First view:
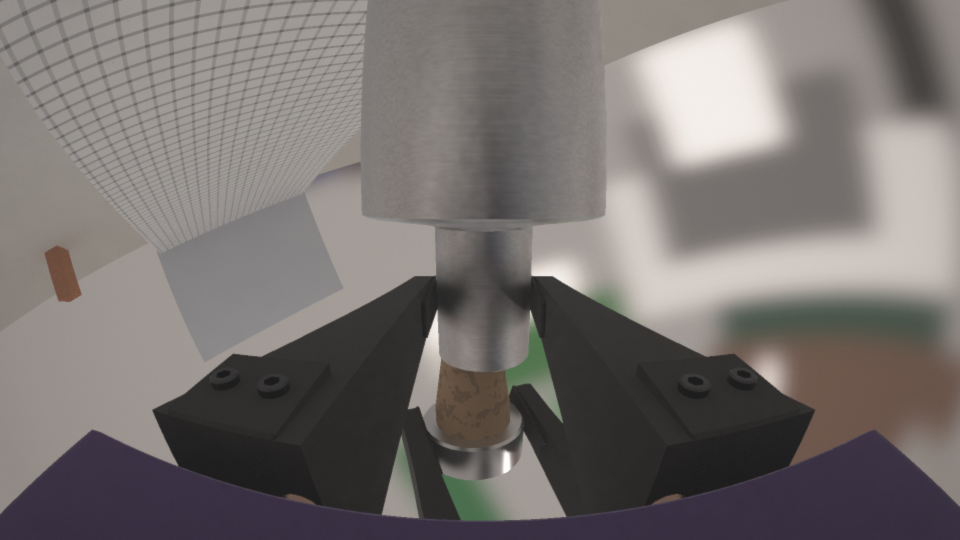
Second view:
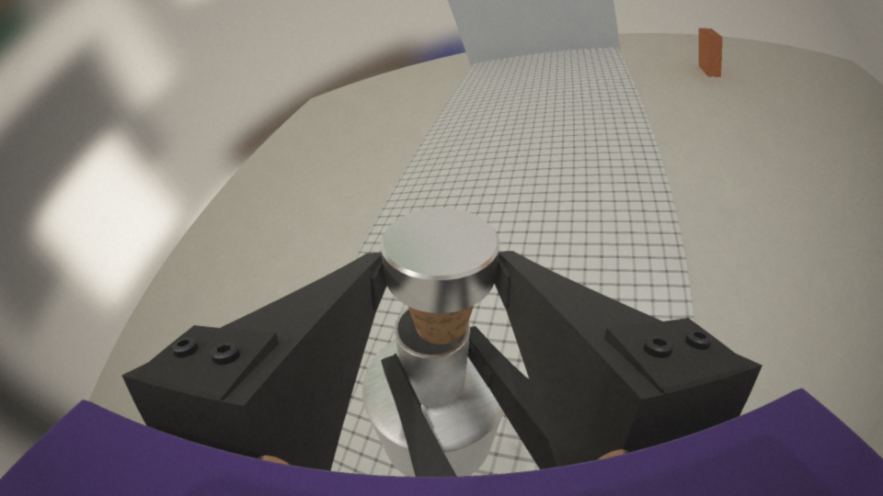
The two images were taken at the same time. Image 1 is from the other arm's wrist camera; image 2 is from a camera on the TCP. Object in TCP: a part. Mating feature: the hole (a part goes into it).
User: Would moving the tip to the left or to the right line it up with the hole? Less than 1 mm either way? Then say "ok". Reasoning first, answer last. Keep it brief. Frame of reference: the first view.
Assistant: Tip at [472, 352], hole at [483, 352]
Gap along the axis ≈ 0.1 mm
Pushed straight in, it lands at [472, 352]
Its miss has a component of 11.6 px to the left
Scale that way ≈ 2.71 px/mm
Offset = 11.6 / 2.71 = 4.3 mm
=> Right
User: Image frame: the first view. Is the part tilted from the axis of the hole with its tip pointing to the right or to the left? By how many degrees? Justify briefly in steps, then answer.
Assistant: Tip at [472, 352]
30 mm back along its center line: [473, 419]
If it were straight, that would be at [473, 419]
The difference has a component of 0.0 px to the left
At about 2.49 px/mm, that's 0.0 / 2.49 = 0.0 mm
Its tail end leans asin(0.0 / 30) = 0° that way
=> 0°
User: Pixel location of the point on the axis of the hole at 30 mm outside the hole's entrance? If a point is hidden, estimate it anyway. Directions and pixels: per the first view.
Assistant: [483, 418]
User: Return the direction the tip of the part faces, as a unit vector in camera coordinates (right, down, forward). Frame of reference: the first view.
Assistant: [0.00, -0.97, -0.23]
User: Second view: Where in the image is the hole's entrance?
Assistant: [431, 326]
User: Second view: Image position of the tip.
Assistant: [441, 323]
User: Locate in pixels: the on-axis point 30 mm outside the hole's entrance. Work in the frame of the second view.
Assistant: [429, 275]
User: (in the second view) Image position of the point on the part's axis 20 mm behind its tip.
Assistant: [440, 291]
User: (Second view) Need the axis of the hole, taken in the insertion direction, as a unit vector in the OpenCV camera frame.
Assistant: [0.00, 0.78, 0.62]
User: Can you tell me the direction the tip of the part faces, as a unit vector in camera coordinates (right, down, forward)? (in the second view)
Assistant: [0.00, 0.78, 0.62]
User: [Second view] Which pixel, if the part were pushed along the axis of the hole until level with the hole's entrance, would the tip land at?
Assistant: [441, 323]
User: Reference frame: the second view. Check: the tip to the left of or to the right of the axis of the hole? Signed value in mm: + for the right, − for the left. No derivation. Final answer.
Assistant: 4.1
